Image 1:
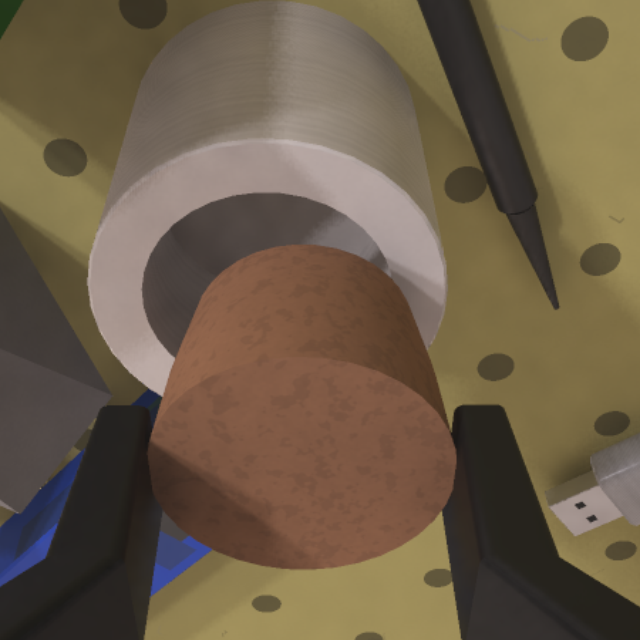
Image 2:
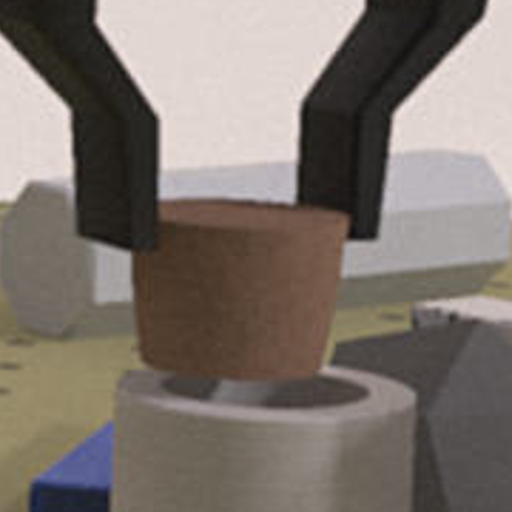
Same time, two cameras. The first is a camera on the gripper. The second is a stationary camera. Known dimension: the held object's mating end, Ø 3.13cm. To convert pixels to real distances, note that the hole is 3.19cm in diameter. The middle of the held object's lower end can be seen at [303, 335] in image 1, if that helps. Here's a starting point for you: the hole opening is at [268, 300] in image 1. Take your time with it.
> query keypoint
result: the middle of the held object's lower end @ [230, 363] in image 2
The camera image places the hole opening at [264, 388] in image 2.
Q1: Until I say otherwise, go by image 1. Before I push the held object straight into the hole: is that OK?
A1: No. Move the held object 4.6 mm left and 2.7 mm towards the camera. Then guide it straight in.
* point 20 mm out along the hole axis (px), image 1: [263, 410]
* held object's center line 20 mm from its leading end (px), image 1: [301, 451]
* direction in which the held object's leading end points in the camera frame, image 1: [0.01, -0.62, 0.78]
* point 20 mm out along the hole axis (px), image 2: [270, 258]
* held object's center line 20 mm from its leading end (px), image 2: [237, 233]
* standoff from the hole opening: 3.5 mm
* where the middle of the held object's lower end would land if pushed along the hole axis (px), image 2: [229, 386]
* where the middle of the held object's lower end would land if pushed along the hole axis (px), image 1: [303, 317]
